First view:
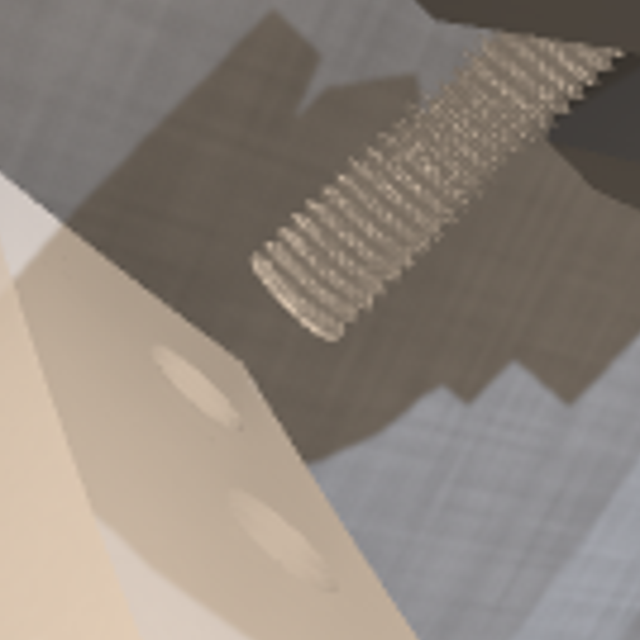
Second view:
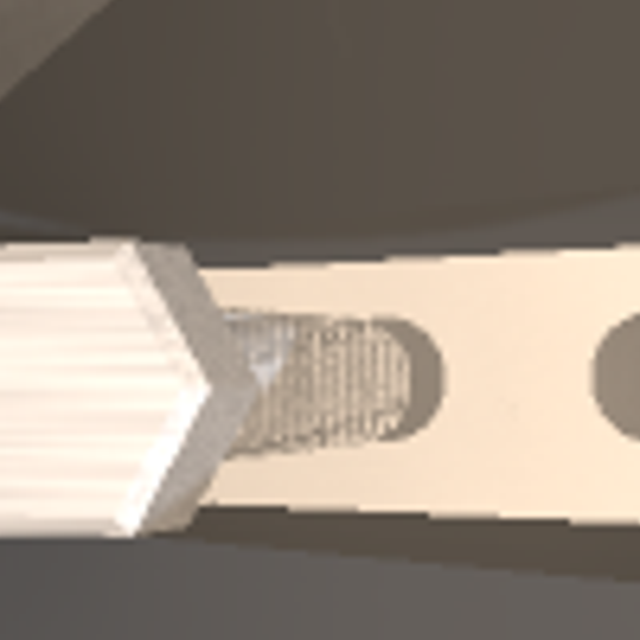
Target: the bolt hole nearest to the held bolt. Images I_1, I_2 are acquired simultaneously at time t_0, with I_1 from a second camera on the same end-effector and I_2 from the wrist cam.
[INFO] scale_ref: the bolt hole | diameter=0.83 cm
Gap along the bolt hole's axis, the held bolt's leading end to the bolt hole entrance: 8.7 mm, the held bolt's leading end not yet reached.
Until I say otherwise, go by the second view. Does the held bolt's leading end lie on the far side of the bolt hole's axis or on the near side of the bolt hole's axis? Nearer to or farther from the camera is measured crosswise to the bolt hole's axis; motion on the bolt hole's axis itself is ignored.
near side
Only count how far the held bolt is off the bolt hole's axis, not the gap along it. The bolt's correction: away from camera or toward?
Away from the camera.
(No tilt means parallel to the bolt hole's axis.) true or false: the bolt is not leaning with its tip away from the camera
false
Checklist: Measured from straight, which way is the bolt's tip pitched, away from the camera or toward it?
The tip is pitched 3° away from the camera.
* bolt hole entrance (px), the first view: (197, 387)
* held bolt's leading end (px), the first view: (291, 301)
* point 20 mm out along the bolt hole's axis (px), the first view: (405, 168)
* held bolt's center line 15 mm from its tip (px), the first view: (456, 139)
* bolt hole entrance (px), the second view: (385, 379)
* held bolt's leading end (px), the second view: (352, 380)
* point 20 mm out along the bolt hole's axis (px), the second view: (265, 384)
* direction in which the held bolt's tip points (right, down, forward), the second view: [0.41, -0.01, 0.91]
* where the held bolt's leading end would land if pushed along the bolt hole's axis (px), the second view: (399, 378)
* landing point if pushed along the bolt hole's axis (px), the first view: (201, 395)
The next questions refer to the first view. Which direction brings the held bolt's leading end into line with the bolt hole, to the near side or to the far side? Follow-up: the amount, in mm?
far side, 0.8 mm
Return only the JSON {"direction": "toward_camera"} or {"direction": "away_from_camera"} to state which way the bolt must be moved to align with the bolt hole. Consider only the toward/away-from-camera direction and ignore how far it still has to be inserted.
{"direction": "away_from_camera"}
